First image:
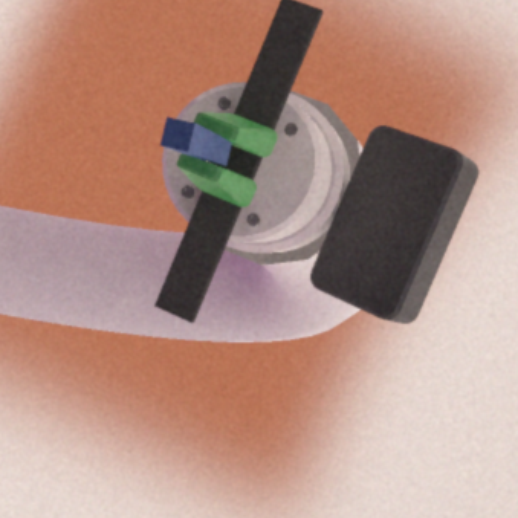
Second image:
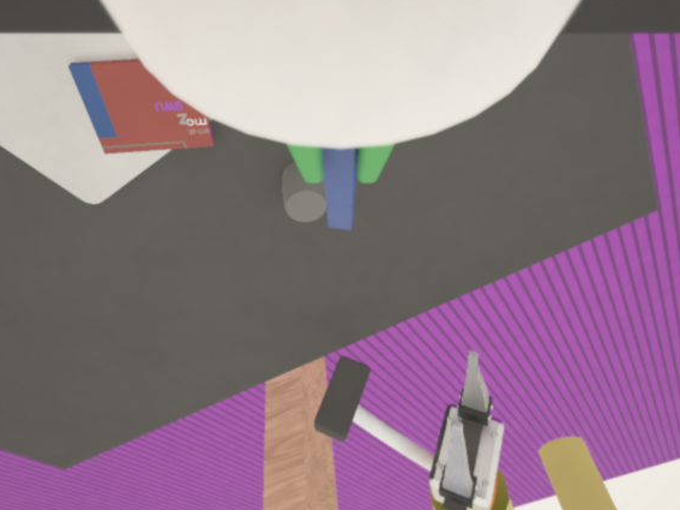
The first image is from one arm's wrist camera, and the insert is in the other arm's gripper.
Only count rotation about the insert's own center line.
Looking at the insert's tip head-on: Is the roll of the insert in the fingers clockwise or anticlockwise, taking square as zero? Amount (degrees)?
9° anticlockwise

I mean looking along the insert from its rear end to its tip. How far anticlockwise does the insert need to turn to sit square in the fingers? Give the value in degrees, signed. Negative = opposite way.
+9
